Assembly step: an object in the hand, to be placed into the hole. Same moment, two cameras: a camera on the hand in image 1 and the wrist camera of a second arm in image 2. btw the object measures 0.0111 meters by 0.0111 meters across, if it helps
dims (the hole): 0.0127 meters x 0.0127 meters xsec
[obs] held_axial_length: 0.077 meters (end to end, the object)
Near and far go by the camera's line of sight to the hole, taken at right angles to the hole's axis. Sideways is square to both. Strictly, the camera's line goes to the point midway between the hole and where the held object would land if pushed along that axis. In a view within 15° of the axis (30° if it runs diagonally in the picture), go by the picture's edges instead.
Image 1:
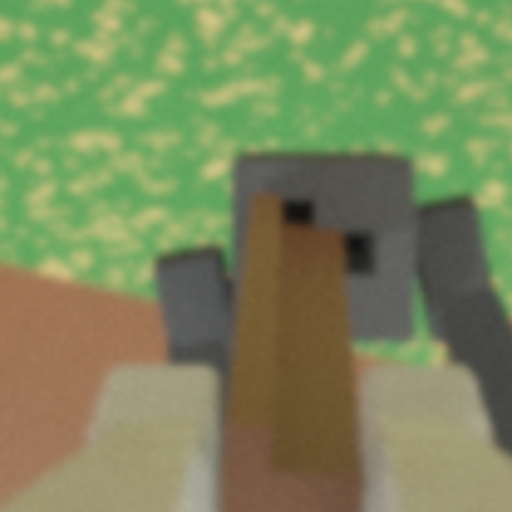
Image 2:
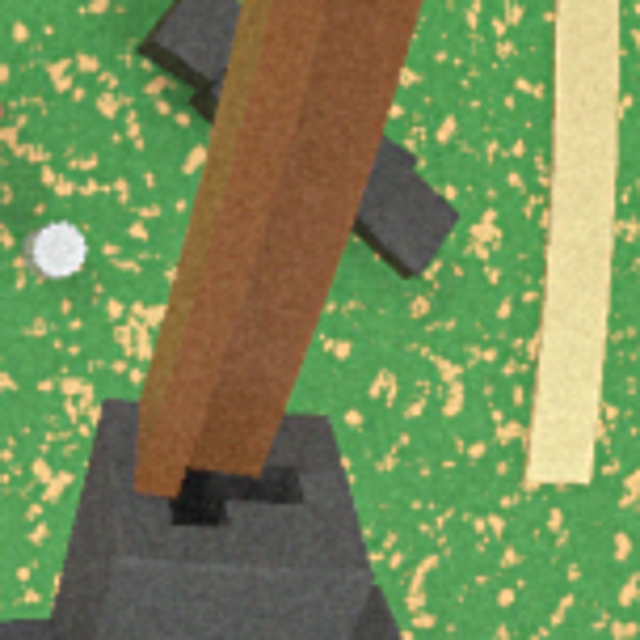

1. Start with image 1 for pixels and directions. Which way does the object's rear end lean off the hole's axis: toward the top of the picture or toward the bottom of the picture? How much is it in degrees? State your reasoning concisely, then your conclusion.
Leading end at (293, 240)
50 mm back along its center line: (293, 378)
If it were straight, that would be at (295, 280)
The difference has a component of 99.5 px toward the bottom of the picture
At about 10.77 px/mm, that's 99.5 / 10.77 = 9.2 mm
Its rear end leans asin(9.2 / 50) = 11° that way, so its leading end points toward the top of the picture
So: down, 11°
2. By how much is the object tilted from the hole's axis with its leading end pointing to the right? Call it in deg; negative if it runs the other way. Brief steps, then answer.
Leading end at (293, 240)
50 mm back along its center line: (293, 378)
If it were straight, that would be at (295, 280)
The difference has a component of 2.1 px to the left
At about 10.92 px/mm, that's 2.1 / 10.92 = 0.2 mm
Its rear end leans asin(0.2 / 50) = 0° that way
So: 0
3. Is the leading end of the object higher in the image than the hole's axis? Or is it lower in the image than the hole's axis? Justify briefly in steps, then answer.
Leading end at (293, 240), hole at (323, 252)
Gap along the axis ≈ 1.8 mm
Pushed straight in, it lands at (293, 239)
Its miss has a component of 12.7 px toward the top of the picture
Scale that way ≈ 8.15 px/mm
Offset = 12.7 / 8.15 = 1.6 mm
So: higher
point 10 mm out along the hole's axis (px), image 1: (324, 259)
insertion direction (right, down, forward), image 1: [0.00, -0.05, 1.00]
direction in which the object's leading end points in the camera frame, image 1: [0.00, -0.24, 0.97]
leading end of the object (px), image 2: (198, 451)
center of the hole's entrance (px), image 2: (234, 481)
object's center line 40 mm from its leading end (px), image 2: (316, 76)
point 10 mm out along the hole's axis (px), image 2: (261, 390)
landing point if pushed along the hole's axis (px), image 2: (193, 467)
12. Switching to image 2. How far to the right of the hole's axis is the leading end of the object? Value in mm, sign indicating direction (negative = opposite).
-3.9
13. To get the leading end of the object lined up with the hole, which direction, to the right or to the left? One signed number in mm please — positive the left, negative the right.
-3.9
